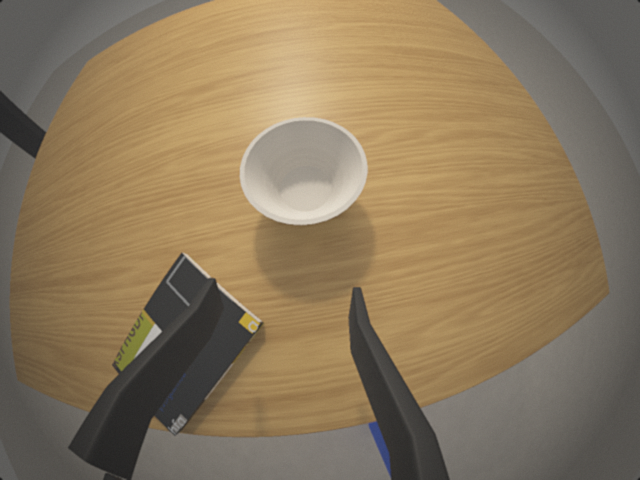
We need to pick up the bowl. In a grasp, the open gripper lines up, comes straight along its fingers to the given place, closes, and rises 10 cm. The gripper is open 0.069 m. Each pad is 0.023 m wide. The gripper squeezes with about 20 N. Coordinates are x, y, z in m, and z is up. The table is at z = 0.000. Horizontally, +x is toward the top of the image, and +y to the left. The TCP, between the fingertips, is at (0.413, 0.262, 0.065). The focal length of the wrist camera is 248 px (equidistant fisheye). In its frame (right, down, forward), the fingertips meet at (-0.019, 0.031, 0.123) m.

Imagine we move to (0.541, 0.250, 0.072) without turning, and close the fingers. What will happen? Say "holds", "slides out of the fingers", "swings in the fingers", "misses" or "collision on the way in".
misses

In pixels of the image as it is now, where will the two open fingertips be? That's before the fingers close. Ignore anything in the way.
(259, 102) and (358, 104)
